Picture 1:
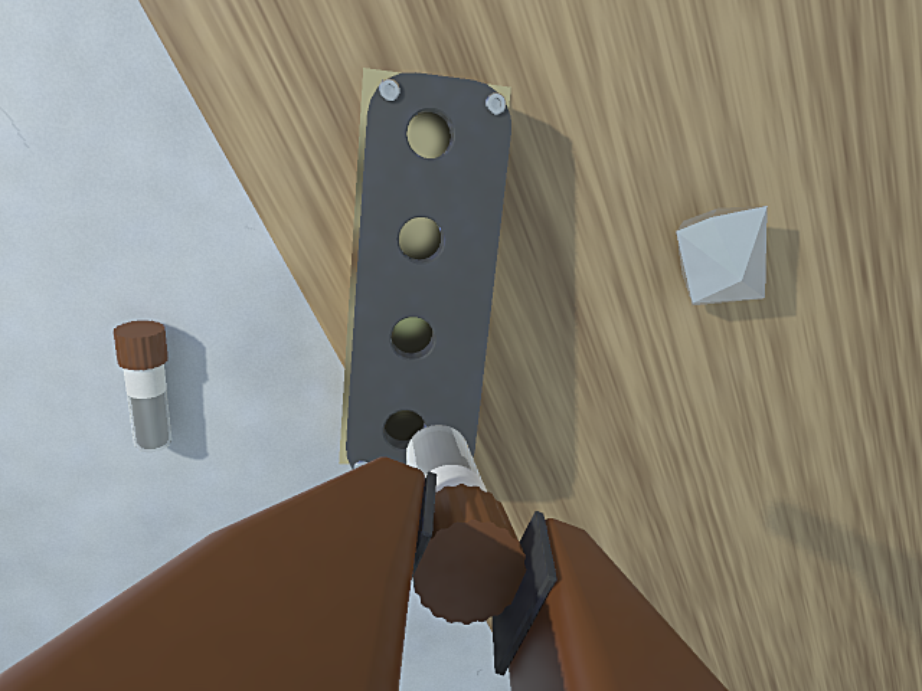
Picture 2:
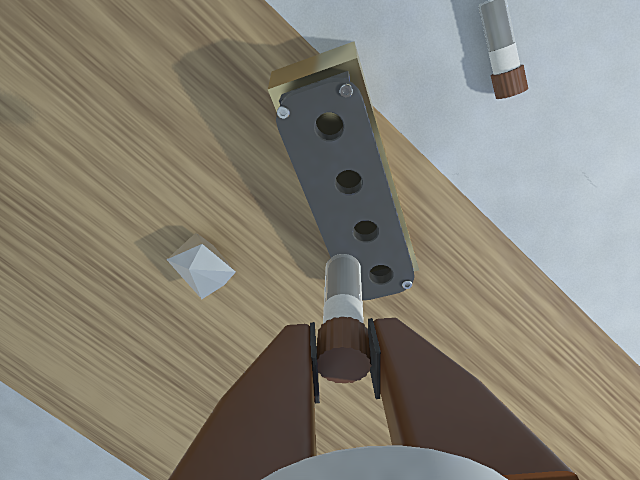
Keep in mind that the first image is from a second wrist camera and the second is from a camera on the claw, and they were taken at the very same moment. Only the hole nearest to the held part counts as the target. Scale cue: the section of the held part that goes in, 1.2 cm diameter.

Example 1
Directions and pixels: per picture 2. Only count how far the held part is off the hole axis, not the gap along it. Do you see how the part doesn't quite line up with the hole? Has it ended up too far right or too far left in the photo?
It's ended up too far left.
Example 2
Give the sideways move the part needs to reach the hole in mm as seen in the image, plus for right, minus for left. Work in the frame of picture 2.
+2 mm
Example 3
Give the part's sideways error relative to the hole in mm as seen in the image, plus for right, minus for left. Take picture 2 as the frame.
-2 mm
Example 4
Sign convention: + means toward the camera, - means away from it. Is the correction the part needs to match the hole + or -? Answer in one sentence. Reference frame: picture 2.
The correction is -.
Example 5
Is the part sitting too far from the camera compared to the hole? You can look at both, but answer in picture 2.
No
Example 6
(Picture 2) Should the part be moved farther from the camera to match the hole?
Yes
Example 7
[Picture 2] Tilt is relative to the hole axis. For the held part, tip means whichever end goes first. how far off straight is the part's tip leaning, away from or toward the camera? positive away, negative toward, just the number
-2°
